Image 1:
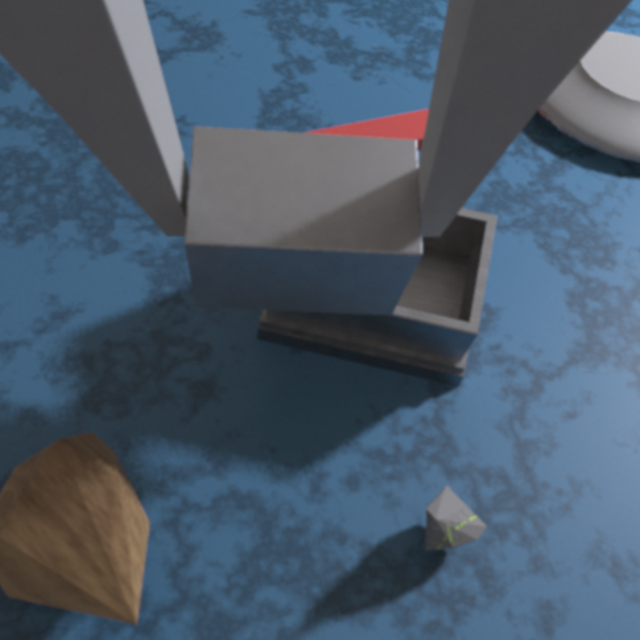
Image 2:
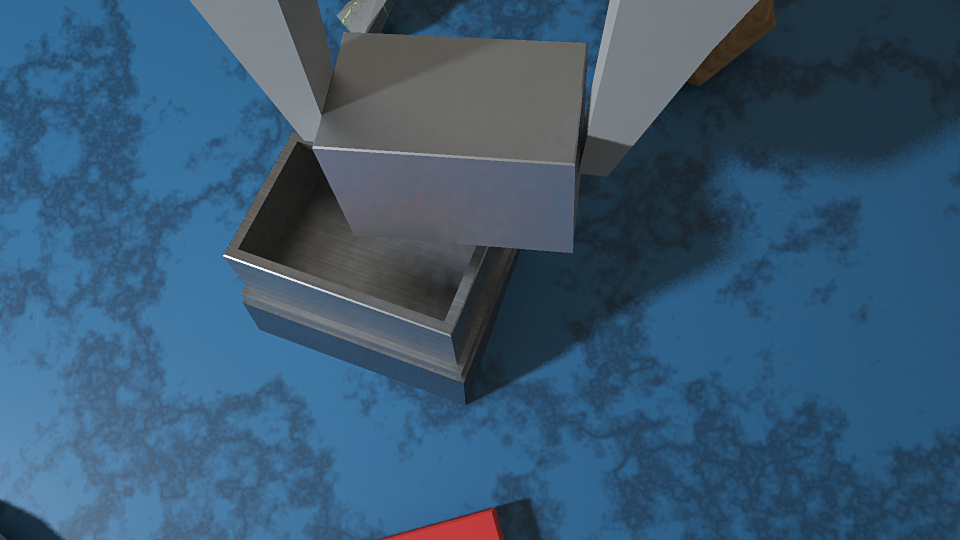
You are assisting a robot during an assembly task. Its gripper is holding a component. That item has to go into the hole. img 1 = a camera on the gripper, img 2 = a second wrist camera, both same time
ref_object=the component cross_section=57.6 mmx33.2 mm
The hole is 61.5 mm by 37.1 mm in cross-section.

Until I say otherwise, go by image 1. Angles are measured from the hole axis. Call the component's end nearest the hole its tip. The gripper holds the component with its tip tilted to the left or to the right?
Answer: The tip is tilted to the left.
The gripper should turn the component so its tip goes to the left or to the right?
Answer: So the tip goes to the right.
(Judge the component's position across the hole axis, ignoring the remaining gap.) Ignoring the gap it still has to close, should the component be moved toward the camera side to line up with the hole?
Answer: No
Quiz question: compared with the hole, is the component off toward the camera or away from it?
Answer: Toward it
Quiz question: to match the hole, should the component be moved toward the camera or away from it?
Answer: Away from it
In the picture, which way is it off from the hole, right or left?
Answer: left
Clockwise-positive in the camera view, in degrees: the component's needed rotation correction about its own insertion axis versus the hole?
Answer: 13°
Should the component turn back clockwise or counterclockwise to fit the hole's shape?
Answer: clockwise
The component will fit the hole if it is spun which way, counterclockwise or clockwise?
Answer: clockwise
